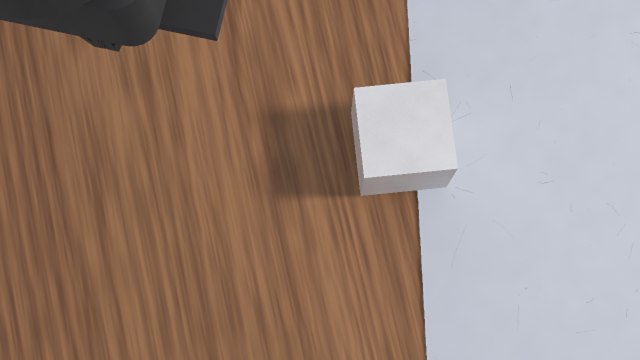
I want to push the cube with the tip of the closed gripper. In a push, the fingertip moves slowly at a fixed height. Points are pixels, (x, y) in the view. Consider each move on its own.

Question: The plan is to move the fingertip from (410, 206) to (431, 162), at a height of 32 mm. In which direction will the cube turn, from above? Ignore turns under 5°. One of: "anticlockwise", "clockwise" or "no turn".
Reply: anticlockwise

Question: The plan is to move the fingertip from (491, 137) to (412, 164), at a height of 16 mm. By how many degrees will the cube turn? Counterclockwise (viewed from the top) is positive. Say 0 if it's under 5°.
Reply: -27

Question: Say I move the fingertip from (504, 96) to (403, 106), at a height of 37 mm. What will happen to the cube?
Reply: It slides, and turns counterclockwise by about 40° (seen from above).

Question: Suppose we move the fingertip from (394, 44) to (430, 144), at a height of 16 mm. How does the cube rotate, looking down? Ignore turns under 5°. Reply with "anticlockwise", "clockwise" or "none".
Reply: clockwise

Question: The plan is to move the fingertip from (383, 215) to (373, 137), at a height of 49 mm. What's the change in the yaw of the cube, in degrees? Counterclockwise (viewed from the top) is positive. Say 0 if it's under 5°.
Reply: -30

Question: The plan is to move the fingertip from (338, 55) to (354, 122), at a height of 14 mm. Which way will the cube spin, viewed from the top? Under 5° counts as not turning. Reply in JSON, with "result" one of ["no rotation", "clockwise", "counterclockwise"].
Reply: {"result": "counterclockwise"}
